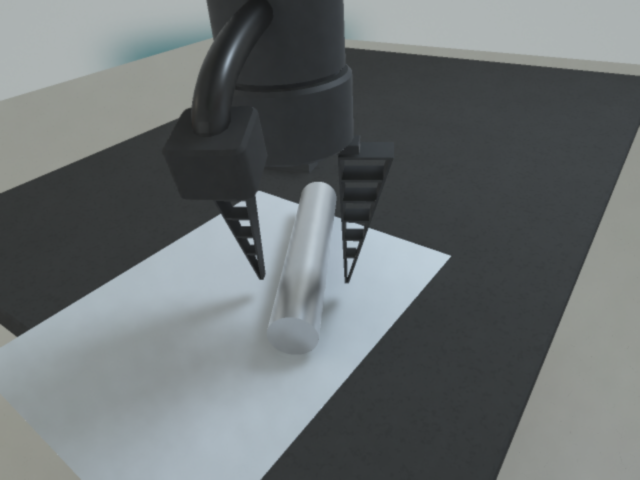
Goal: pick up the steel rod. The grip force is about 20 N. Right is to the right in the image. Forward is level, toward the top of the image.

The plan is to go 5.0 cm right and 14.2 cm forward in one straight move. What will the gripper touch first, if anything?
The steel rod
